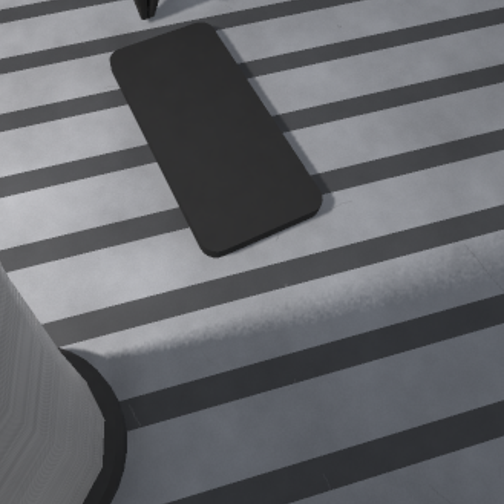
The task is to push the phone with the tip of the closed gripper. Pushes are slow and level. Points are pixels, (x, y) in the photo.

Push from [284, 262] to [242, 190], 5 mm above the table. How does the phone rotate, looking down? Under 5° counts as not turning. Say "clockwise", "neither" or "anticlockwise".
neither
